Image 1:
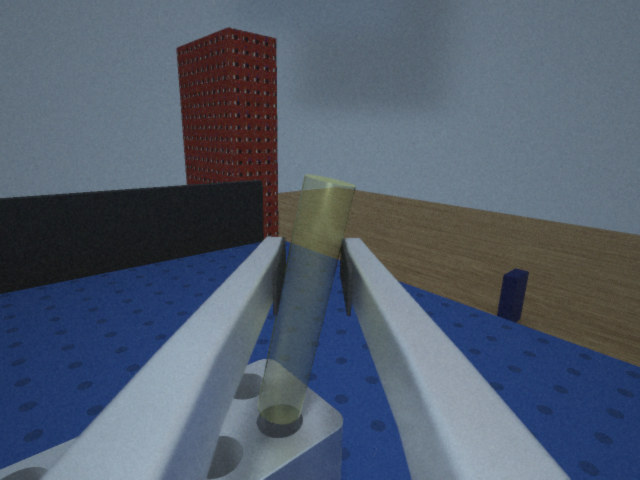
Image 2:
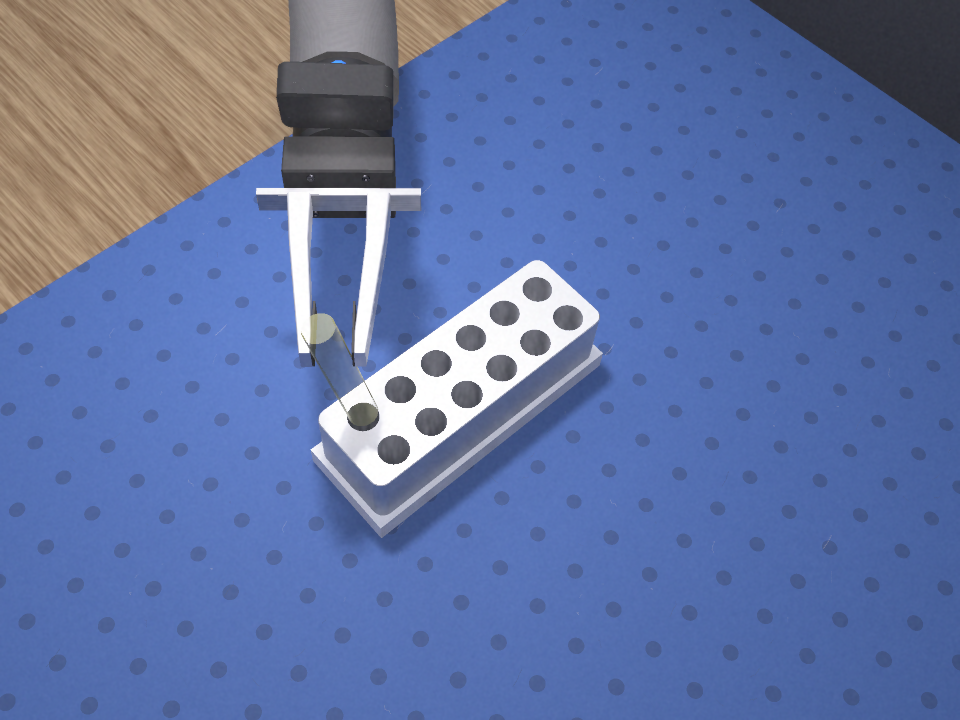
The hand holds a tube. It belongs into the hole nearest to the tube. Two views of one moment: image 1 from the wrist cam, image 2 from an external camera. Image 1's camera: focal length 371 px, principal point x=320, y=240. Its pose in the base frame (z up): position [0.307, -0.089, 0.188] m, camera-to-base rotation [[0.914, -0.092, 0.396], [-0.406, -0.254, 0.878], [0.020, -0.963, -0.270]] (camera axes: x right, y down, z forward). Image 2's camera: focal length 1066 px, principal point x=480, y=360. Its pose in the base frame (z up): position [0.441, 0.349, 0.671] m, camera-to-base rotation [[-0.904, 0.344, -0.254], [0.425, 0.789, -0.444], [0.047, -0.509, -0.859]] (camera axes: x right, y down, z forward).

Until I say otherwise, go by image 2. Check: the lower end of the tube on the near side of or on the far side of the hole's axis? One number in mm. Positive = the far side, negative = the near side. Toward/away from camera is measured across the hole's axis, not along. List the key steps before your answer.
Image 2: tip at x=363, y=412, hole at x=363, y=416
Image 1: tip at x=279, y=409, hole at x=280, y=420
Let g be the gap along the axis, d the offset away from image 2's camera, and s the offset to the right in image 2
s ≈ 0.4 mm
In image 2 it looks 2.5 mm out along the axis: 0.47 g + 0.88 d = 2.5
In image 1 it looks 4.4 mm out along the axis: 0.75 g - 0.66 d - 0.01 s = 4.4
Solving: g = 5.7 mm, d = -0.2 mm
Answer: -0.2
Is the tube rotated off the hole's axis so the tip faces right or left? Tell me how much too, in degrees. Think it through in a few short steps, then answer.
Tip at x=363, y=412
50 mm back along its center line: x=343, y=375
If it were straight, that would be at x=359, y=373
The difference has a component of 16.5 px left
At about 1.7 px/mm, that's 16.5 / 1.7 = 9.7 mm
Its rear end leans asin(9.7 / 50) = 11° that way, so its tip points right
Answer: right, 11 deg
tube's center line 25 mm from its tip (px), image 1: x=289, y=360
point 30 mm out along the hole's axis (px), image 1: x=279, y=361
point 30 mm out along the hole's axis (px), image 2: x=361, y=394
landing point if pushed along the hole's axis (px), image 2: x=363, y=416
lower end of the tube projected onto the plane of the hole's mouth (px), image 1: x=279, y=419
